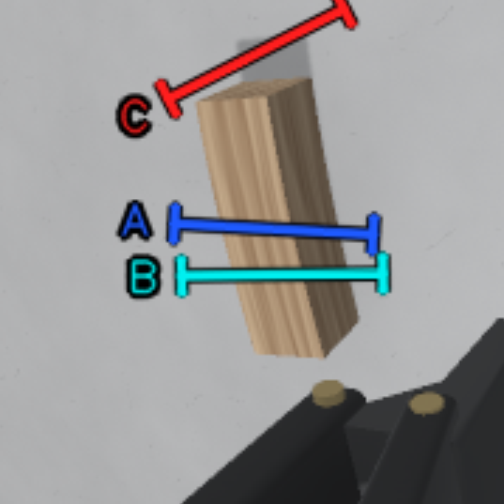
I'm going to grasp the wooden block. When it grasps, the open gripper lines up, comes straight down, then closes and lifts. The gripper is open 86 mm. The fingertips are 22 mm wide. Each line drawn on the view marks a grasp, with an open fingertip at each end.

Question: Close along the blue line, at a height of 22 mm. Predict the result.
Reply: It's held firmly, and lifts cleanly.
